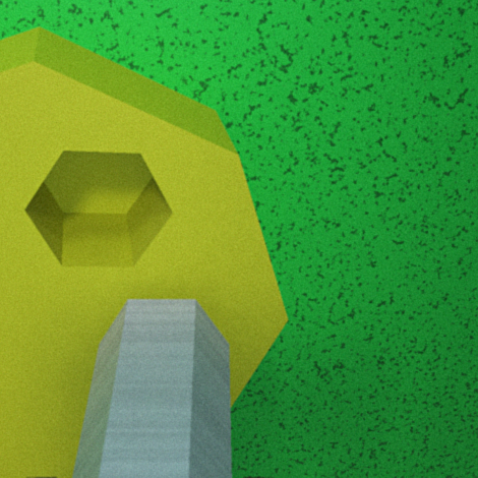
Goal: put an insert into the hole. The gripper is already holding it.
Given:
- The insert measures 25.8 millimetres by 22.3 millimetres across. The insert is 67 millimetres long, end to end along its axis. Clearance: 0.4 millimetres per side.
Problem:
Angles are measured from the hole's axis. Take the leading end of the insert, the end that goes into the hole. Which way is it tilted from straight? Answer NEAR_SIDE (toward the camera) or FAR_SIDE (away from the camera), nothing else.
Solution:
NEAR_SIDE
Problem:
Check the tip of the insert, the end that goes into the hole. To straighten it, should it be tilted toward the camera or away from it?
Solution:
Away from it
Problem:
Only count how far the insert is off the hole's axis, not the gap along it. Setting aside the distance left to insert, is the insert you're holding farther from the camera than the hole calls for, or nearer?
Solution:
Farther
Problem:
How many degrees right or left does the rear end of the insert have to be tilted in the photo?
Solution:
10° right.
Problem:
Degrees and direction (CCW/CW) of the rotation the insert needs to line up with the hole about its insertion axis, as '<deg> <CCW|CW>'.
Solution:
7 CW
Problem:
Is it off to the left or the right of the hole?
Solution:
right
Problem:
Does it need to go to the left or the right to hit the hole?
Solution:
left
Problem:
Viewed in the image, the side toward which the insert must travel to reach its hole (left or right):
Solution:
Left
